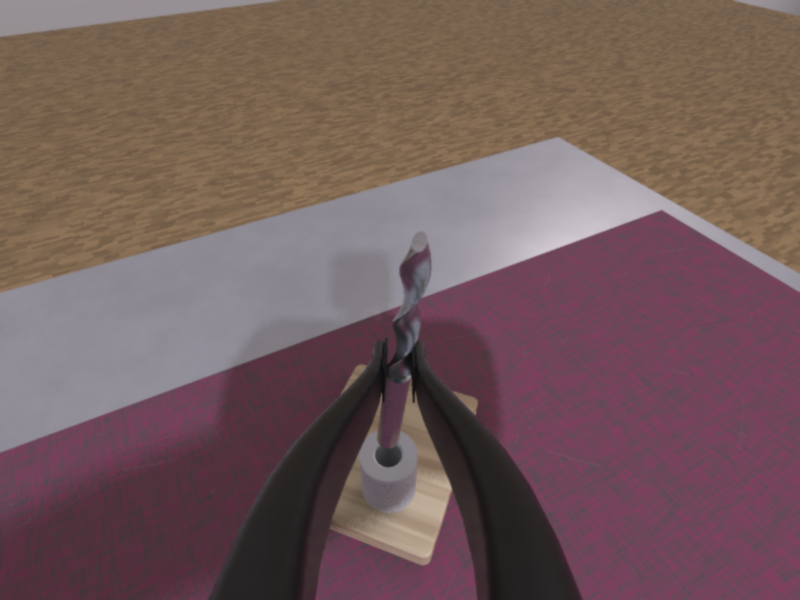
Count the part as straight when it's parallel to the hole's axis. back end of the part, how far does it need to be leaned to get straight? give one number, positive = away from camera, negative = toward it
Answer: +3.1°
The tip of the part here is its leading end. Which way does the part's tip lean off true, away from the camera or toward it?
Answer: Away
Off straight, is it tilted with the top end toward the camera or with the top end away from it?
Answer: Top toward
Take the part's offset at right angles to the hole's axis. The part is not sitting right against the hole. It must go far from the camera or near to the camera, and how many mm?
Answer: Far from the camera, by 5.1 mm.
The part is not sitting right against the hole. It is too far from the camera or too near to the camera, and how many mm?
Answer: Too near to the camera, by 5.1 mm.
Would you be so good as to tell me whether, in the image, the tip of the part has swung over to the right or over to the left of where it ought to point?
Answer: It has swung 5.4° over to the left.
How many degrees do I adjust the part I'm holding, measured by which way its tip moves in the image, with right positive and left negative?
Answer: 5.4°
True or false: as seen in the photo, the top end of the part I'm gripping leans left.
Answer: False
